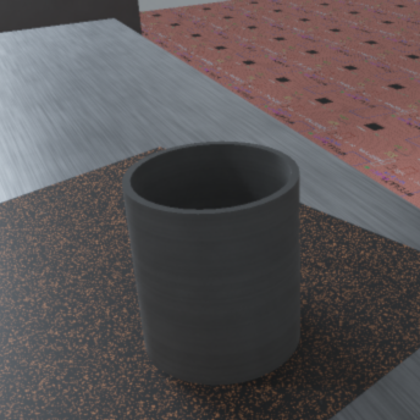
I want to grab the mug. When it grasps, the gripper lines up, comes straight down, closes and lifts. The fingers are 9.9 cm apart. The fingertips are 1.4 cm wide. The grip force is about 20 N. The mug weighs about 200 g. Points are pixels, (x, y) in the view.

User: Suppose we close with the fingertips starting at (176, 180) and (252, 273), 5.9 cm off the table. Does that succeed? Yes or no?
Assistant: Yes
